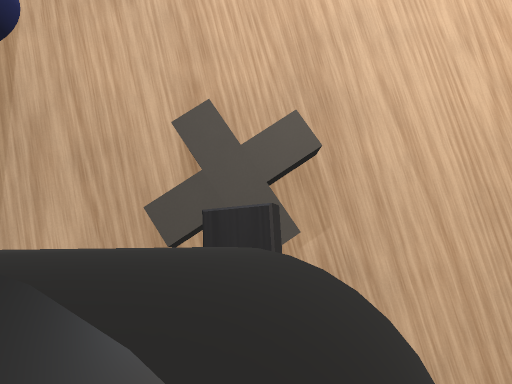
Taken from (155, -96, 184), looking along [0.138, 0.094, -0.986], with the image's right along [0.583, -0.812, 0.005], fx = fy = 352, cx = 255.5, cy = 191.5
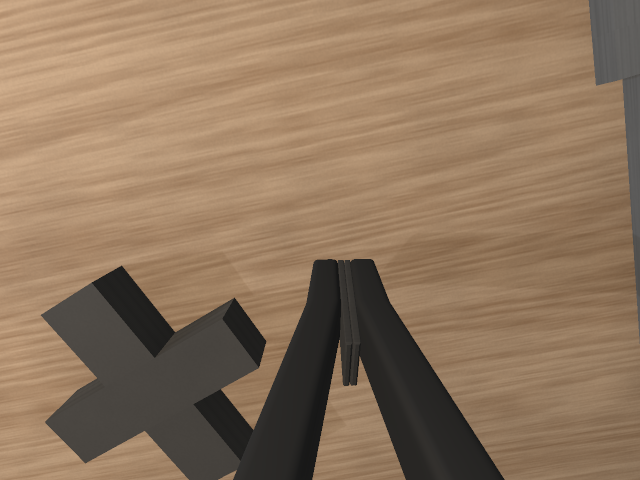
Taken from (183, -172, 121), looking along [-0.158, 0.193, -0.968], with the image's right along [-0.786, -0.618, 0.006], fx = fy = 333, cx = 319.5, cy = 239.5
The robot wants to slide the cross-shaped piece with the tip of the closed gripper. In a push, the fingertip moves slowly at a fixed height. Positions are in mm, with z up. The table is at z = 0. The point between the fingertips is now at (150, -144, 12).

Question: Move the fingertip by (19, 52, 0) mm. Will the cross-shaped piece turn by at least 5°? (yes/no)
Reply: no

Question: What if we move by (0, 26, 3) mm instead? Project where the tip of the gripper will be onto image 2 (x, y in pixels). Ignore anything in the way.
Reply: (296, 337)

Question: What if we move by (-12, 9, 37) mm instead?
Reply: (370, 387)
